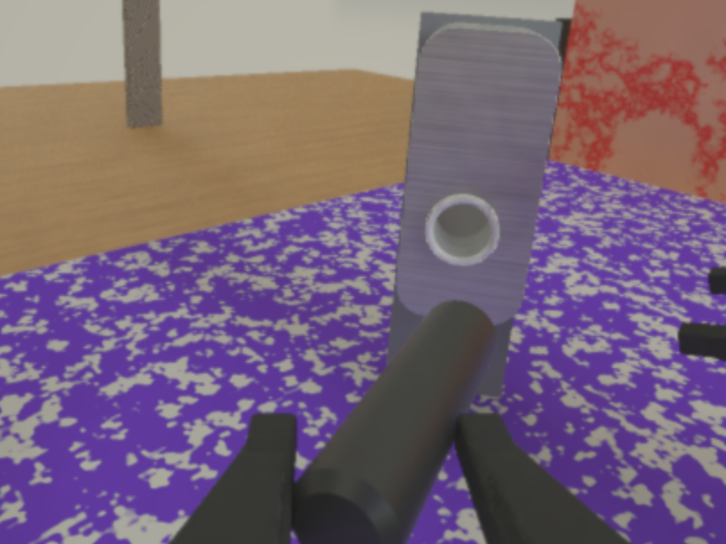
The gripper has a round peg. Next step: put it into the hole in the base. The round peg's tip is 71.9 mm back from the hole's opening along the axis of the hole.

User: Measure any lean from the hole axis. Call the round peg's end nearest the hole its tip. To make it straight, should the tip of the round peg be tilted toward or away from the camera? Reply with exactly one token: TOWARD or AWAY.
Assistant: TOWARD
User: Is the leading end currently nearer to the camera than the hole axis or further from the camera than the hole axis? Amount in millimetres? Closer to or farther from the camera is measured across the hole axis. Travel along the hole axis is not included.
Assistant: nearer, 3.7 mm
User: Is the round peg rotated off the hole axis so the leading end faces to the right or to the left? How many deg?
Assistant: right, 13°
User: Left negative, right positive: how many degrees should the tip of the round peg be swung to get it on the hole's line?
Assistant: -13°
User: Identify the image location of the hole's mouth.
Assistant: [462, 232]
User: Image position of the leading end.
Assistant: [461, 332]
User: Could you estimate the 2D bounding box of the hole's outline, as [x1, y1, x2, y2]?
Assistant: [433, 205, 491, 259]
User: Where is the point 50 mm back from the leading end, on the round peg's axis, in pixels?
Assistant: [378, 467]
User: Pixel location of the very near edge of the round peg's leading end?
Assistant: [462, 306]
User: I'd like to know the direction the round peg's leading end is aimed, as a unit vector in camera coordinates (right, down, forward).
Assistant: [0.40, -0.21, 0.89]
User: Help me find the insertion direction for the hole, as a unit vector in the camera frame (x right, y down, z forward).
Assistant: [0.18, -0.29, 0.94]
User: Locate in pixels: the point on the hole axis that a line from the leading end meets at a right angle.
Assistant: [461, 347]
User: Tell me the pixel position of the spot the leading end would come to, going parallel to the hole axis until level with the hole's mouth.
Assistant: [462, 221]
